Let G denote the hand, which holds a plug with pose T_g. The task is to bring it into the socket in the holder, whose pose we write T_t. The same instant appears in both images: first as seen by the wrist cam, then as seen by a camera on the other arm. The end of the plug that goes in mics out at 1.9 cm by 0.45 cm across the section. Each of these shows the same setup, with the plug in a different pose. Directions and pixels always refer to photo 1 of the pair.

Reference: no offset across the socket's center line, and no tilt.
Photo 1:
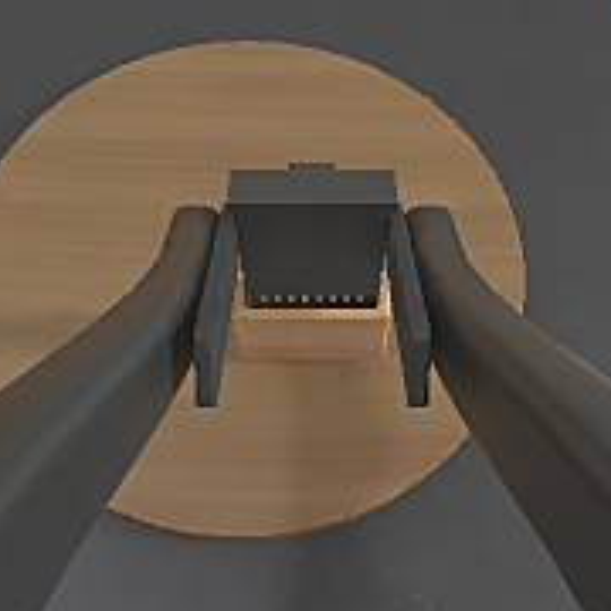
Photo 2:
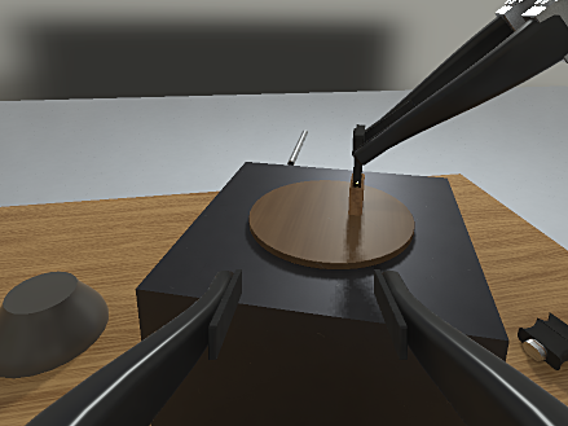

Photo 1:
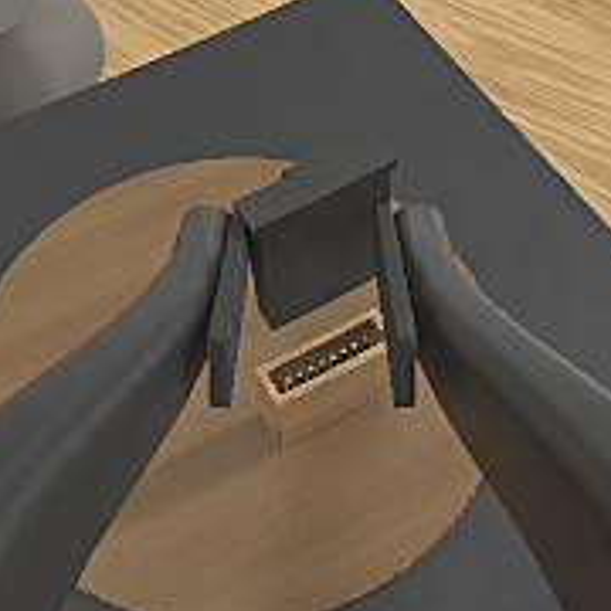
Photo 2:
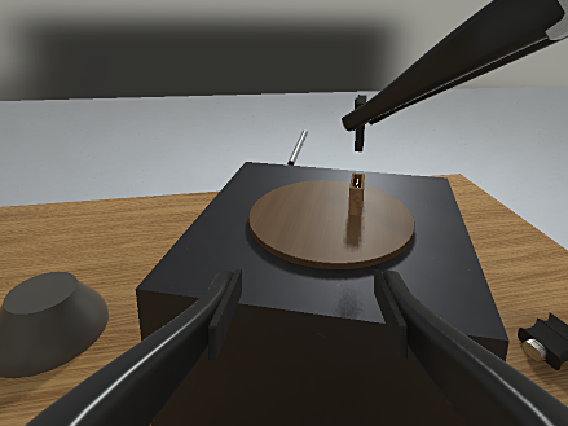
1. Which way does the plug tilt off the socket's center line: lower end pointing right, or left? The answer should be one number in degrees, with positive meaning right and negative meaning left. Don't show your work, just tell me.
0
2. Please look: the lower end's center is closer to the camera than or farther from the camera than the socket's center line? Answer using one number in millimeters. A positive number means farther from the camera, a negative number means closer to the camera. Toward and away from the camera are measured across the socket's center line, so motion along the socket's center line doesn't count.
0
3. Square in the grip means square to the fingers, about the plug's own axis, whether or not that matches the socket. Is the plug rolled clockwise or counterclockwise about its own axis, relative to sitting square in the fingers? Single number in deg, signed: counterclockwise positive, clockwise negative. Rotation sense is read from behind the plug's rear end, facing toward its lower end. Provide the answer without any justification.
30
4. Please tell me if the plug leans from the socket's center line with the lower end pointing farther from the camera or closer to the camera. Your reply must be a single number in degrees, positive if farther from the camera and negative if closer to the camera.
0
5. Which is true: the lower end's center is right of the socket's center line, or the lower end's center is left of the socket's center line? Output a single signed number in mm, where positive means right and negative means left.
0
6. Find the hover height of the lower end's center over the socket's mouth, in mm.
21 mm

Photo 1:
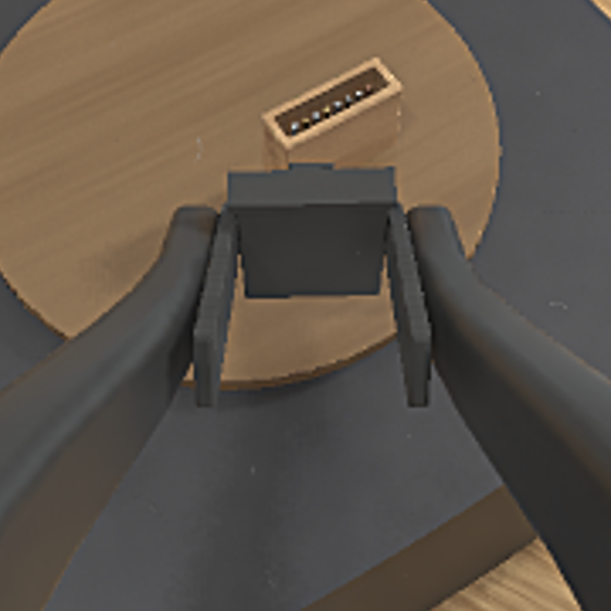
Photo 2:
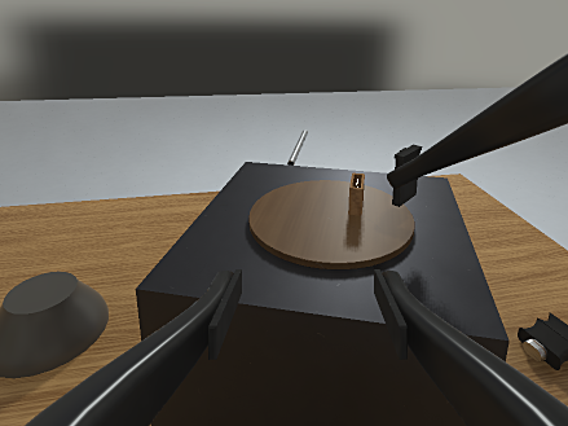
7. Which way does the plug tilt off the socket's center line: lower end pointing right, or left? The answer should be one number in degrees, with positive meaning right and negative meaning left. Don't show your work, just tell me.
0
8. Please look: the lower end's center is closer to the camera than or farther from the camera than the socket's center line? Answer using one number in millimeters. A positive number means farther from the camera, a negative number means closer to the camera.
-32
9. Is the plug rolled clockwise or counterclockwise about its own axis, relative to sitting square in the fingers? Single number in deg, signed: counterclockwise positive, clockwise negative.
2
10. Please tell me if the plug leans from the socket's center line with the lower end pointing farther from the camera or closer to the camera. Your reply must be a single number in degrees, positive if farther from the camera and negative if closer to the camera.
0
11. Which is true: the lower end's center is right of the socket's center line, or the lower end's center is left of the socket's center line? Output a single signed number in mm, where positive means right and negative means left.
-3
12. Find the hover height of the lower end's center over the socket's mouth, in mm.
0 mm

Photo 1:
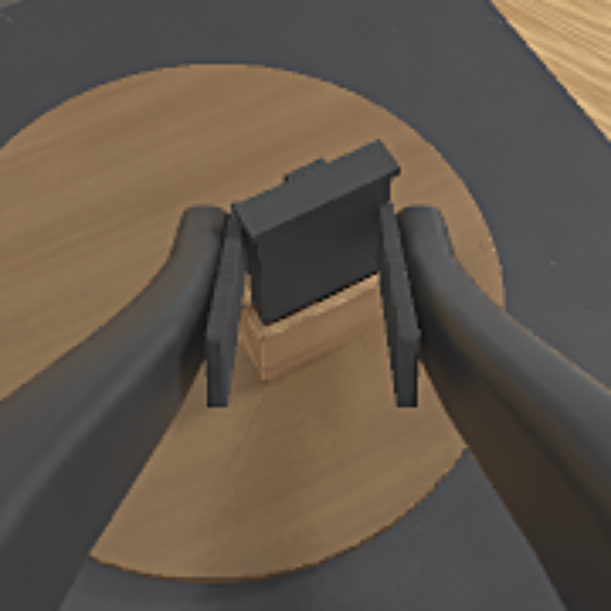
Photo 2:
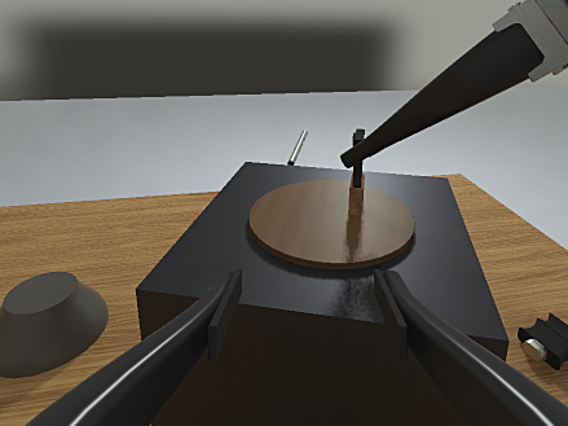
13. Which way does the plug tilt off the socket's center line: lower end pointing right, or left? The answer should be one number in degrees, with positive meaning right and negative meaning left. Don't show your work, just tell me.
0
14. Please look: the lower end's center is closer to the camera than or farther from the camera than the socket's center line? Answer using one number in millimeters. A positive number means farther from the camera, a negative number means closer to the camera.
0
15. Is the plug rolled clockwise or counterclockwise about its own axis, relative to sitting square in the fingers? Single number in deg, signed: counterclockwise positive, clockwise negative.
29
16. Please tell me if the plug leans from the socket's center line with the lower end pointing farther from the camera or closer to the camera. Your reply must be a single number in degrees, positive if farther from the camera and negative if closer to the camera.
0
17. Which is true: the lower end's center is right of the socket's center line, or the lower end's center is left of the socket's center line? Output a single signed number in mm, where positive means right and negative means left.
0
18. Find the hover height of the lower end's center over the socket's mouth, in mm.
1 mm

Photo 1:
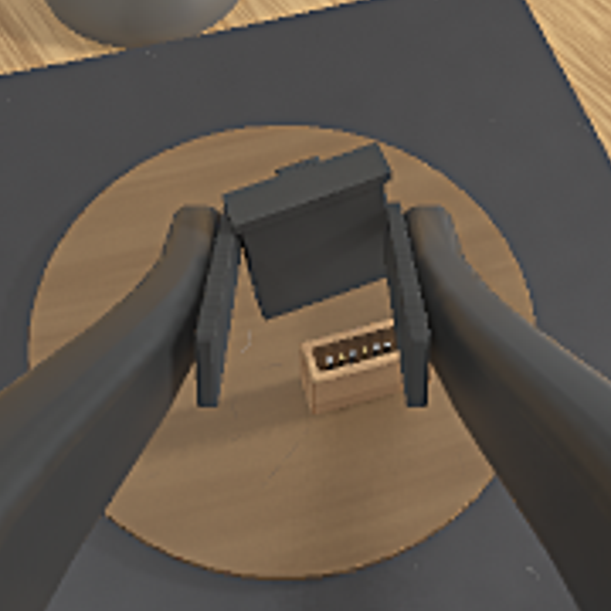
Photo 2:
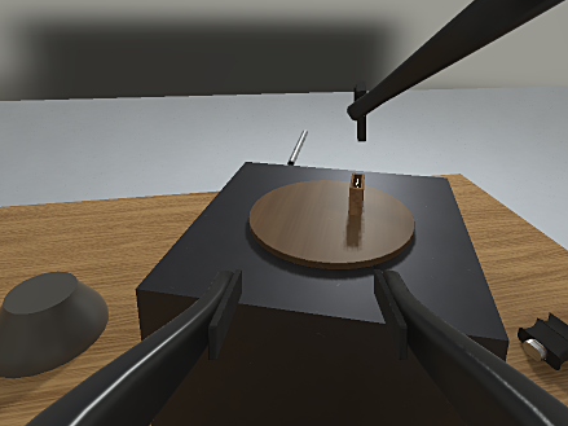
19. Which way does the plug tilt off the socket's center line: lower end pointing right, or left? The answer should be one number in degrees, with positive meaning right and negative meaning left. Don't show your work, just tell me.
5
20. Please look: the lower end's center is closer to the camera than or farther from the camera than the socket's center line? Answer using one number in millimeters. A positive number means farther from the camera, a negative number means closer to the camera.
-4
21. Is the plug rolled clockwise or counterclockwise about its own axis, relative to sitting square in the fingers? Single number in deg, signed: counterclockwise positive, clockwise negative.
20
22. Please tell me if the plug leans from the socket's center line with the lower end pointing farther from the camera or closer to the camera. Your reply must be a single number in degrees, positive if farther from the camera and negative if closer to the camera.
-2
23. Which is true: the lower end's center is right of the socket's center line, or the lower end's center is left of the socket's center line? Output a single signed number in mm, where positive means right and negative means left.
-8
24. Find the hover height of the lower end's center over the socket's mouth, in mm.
31 mm
